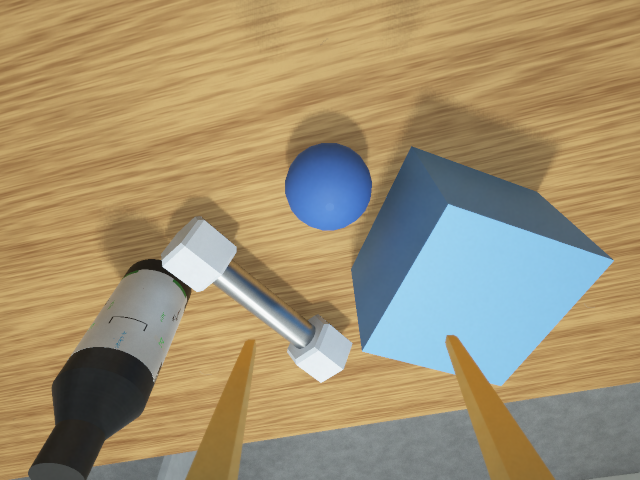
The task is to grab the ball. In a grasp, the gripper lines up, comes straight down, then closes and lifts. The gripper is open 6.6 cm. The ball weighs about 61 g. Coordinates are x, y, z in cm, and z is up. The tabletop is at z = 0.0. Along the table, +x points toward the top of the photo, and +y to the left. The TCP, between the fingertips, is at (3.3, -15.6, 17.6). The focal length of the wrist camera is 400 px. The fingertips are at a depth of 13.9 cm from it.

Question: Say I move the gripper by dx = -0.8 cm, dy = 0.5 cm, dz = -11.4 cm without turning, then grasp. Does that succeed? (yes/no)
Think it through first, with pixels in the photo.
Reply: Open fingertips: (272, 210) and (382, 207)
Their height above the table: 6.2 cm
Way in: clear.
Between the pads: nothing. They close 0.4 cm short of it.
Answer: no
